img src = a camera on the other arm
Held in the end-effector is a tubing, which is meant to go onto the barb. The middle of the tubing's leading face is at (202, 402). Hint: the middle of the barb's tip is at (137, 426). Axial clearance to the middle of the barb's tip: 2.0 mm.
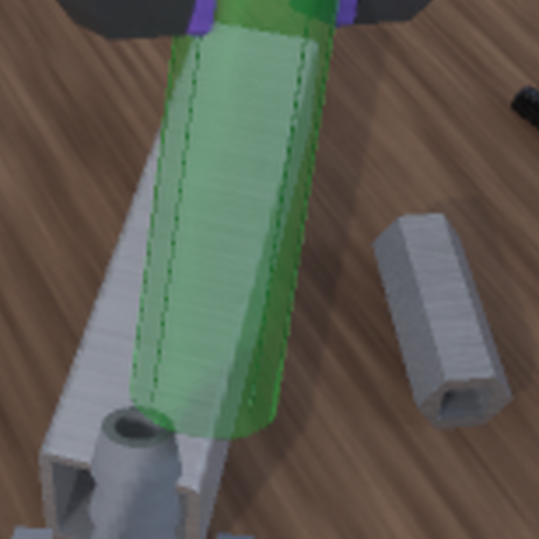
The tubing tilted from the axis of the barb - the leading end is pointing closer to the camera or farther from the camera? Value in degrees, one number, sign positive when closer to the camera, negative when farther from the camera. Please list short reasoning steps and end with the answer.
If it were straight, the tubing would be seen about 58° from end-on
It's seen about 62° from end-on
Its back end leans 62 - 58 = 4° farther from the camera, so its leading end points closer to the camera
=> 4
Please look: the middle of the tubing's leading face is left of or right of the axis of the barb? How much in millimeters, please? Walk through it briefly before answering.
Leading end at (202, 402), barb at (137, 426)
Gap along the axis ≈ 2.0 mm
Pushed straight on, it lands at (200, 429)
Its miss has a component of 63.4 px right
Scale that way ≈ 15.36 px/mm
Offset = 63.4 / 15.36 = 4.1 mm
=> 4.1 mm right
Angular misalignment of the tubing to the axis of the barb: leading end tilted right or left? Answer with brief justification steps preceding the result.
Leading end at (202, 402)
20 mm back along its center line: (242, 108)
If it were straight, that would be at (215, 112)
The difference has a component of 27.9 px right
At about 16.35 px/mm, that's 27.9 / 16.35 = 1.7 mm
Its back end leans asin(1.7 / 20) = 5° that way, so its leading end points left
=> Left
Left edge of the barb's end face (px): (101, 424)
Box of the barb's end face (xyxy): [101, 406, 173, 447]
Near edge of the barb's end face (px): (136, 447)
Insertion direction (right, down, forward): [-0.03, 0.96, 0.27]
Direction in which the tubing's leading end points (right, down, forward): [-0.12, 0.97, 0.22]
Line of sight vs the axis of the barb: 57 degrees
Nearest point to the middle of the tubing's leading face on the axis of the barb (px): (138, 399)
